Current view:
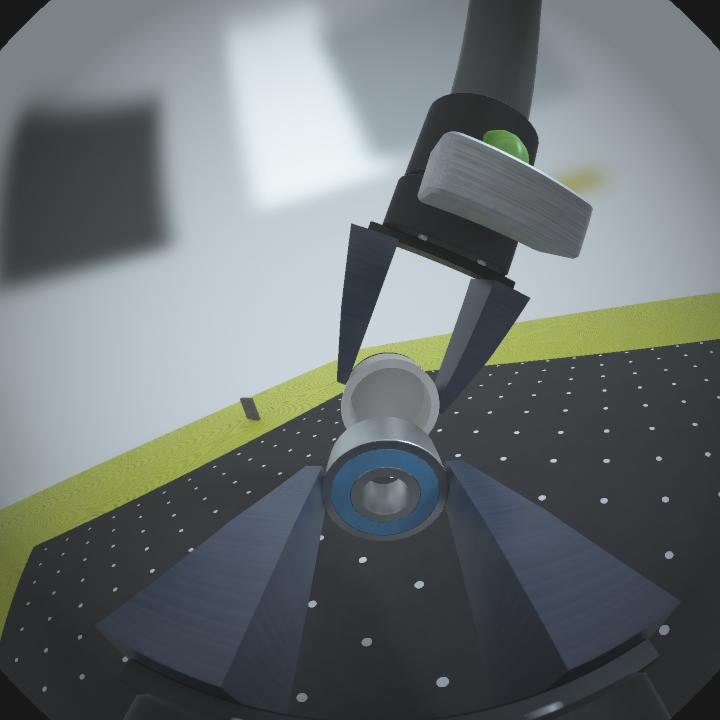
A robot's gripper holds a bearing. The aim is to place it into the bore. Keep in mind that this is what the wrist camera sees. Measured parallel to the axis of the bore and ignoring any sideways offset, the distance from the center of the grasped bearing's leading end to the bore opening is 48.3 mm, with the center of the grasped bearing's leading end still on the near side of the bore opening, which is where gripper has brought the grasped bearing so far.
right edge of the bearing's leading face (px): (437, 457)
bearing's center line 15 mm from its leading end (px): (384, 486)
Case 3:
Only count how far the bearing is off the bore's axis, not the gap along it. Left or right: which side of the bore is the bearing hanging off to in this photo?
left
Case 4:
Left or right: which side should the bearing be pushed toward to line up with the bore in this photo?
right
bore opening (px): (390, 408)
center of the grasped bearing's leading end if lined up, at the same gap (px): (400, 445)
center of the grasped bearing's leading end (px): (383, 467)
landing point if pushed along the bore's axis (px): (378, 424)
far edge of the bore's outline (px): (397, 444)
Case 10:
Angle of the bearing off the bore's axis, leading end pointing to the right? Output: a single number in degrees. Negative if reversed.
+1.5
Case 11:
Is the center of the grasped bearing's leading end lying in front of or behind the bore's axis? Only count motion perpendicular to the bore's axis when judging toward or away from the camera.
behind
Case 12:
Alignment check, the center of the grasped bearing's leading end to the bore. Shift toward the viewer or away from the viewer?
toward
